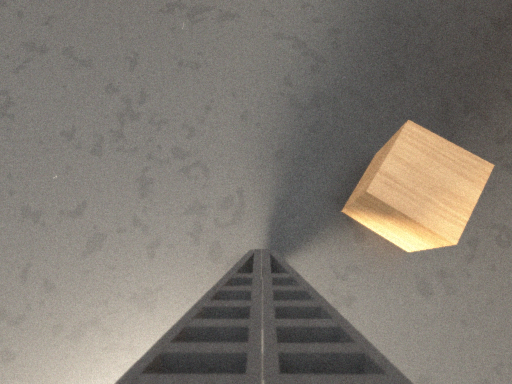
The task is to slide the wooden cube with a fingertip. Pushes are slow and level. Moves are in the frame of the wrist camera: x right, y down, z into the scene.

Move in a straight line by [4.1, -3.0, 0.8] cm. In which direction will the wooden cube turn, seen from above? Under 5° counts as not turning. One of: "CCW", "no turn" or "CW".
CW
